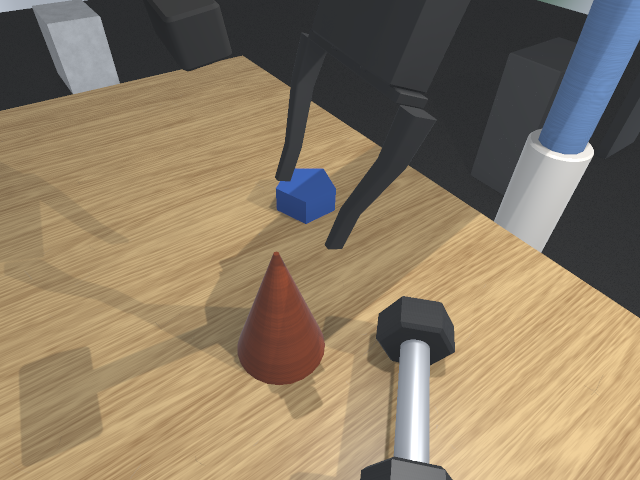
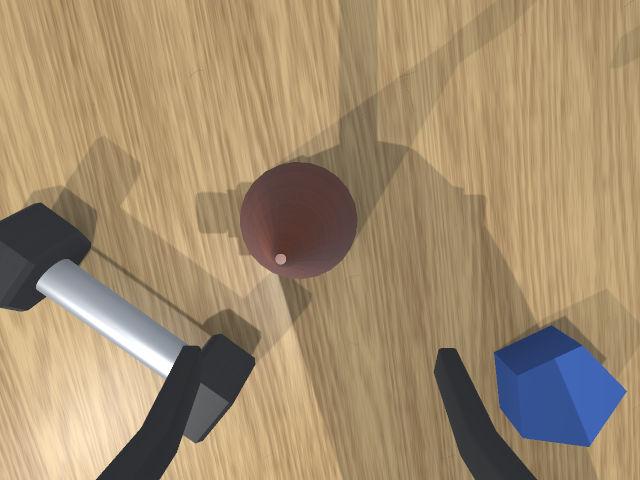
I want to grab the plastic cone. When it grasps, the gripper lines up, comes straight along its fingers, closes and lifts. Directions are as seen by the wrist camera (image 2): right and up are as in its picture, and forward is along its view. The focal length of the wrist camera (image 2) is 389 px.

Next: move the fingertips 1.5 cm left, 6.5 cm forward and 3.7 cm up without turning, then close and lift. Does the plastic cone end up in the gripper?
Yes
